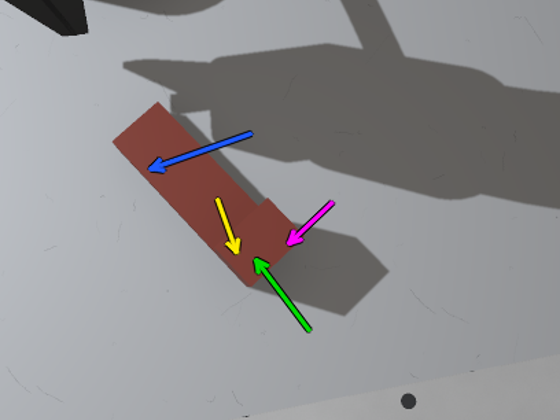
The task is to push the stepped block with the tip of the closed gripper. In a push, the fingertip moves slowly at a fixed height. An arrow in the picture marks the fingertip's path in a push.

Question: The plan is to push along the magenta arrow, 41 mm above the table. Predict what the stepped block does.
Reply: It slides, and turns clockwise by about 15° (seen from above).
